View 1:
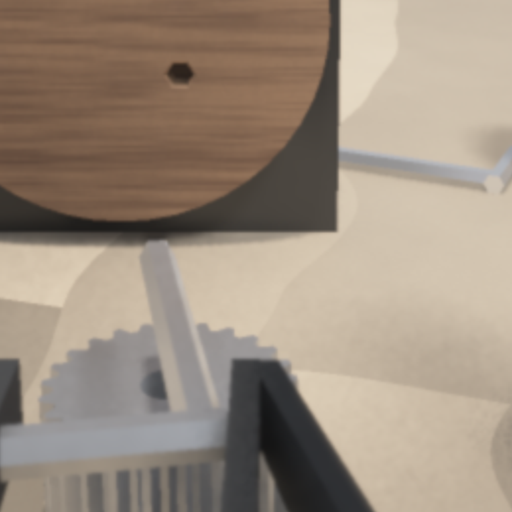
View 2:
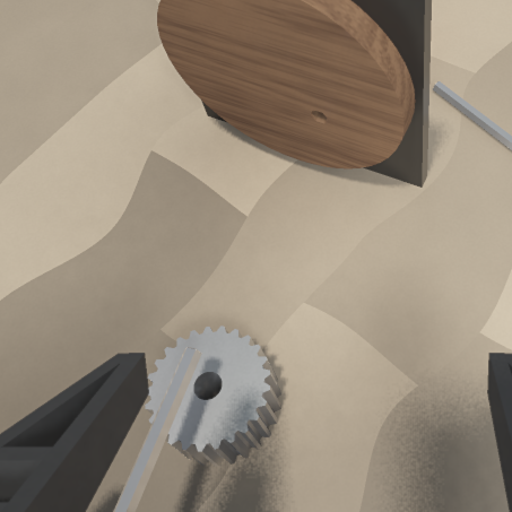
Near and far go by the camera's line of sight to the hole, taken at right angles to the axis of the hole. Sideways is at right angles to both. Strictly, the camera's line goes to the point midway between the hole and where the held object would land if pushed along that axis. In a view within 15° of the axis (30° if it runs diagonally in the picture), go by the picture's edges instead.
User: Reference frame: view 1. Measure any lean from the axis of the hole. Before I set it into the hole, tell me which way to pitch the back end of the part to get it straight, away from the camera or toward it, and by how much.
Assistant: Away from the camera by 9°

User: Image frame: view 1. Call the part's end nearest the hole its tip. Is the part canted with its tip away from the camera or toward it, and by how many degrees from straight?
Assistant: Tip away from the camera, 9°

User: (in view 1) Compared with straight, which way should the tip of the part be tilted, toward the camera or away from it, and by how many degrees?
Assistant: Toward the camera, 9°

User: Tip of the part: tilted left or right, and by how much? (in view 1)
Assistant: Left by 8°

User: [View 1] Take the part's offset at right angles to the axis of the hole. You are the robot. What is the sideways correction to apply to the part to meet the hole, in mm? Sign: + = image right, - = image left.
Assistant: -2.3 mm
